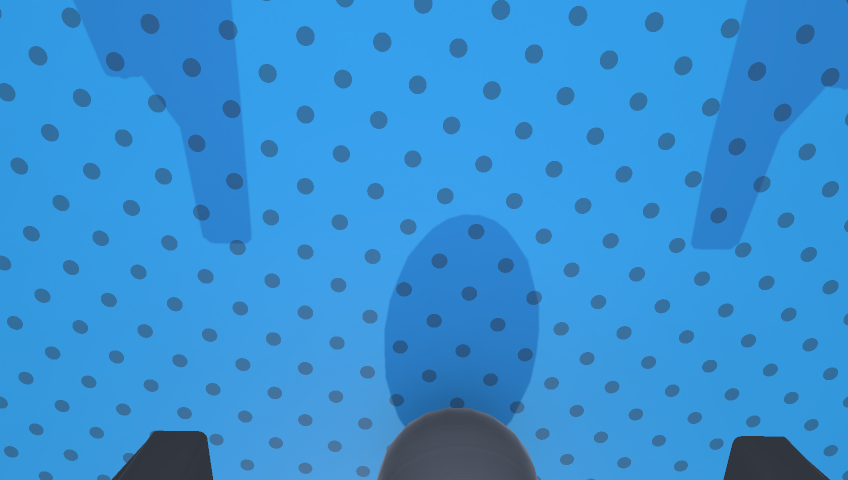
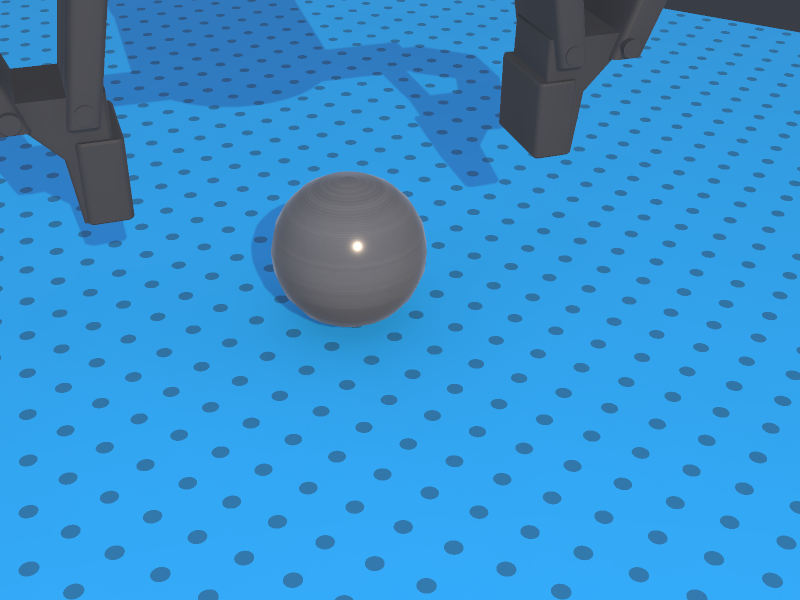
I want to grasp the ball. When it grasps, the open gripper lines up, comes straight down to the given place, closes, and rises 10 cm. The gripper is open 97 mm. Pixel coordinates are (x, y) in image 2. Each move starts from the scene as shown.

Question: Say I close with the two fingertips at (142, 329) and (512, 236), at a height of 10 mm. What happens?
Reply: It's held firmly, and lifts cleanly.

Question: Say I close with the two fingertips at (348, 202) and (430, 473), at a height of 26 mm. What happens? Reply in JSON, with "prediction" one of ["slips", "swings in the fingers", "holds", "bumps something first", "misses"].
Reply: {"prediction": "bumps something first"}

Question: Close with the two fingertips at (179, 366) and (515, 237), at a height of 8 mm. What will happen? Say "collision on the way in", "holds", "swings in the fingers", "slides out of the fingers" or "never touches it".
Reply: holds

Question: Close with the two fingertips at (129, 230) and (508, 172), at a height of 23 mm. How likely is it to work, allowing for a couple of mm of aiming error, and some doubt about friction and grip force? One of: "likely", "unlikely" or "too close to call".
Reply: too close to call

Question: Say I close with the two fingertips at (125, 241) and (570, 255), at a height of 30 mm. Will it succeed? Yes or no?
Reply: No

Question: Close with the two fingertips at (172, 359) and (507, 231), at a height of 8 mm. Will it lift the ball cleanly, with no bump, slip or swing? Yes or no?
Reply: Yes

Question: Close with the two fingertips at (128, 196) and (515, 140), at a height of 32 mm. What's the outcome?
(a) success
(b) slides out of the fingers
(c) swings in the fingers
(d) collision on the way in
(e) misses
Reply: b

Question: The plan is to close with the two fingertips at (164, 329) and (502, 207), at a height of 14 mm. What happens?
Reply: It's held firmly, and lifts cleanly.
